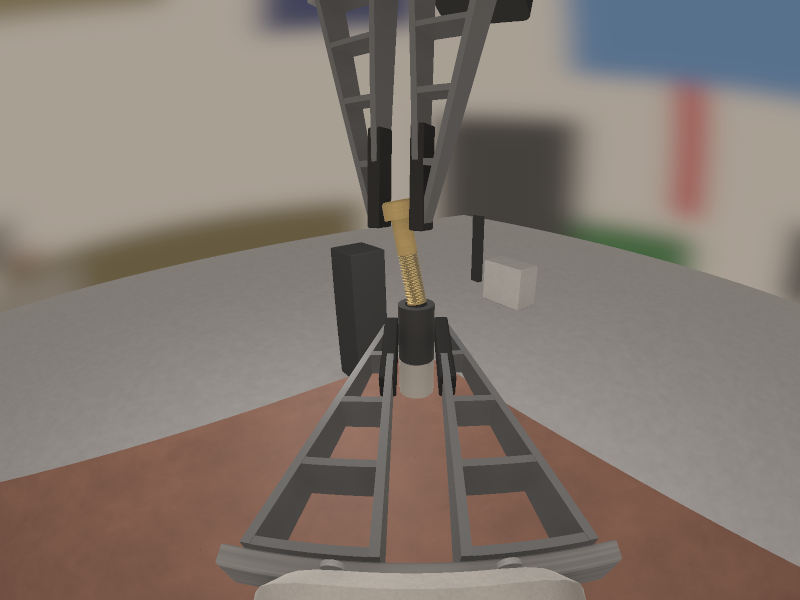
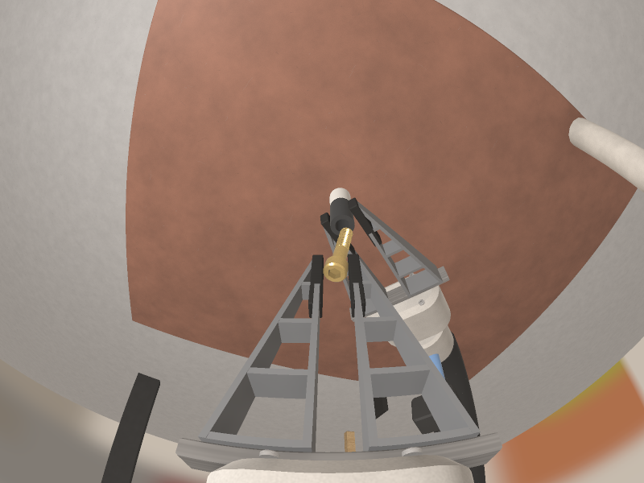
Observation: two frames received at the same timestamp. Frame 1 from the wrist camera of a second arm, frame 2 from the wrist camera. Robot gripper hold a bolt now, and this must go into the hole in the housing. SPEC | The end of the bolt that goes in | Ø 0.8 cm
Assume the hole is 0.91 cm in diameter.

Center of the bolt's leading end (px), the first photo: (416, 302)
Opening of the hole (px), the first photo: (416, 303)
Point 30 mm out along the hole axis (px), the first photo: (415, 230)
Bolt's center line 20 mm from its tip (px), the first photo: (407, 252)
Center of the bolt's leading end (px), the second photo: (346, 232)
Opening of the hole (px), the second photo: (342, 225)
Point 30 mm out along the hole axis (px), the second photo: (344, 254)
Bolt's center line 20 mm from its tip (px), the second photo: (341, 251)
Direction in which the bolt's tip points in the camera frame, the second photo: [0.22, -0.53, 0.82]
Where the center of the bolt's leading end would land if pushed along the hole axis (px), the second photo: (346, 231)
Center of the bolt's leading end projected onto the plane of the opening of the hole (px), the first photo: (416, 307)

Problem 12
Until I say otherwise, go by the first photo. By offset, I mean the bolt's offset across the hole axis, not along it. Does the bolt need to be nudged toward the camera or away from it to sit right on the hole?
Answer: Away from it

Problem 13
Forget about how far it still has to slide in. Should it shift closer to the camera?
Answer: No

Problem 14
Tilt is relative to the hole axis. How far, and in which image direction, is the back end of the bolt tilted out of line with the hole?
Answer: 10° to the left

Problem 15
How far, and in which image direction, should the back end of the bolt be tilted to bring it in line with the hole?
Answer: 10° to the right

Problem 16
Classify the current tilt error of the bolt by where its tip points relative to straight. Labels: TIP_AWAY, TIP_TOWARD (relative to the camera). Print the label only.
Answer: TIP_TOWARD

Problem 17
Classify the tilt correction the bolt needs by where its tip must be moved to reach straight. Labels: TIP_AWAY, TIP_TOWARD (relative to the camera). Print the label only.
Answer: TIP_AWAY

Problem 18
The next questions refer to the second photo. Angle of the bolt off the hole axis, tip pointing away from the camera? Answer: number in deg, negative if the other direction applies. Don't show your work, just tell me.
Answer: +1
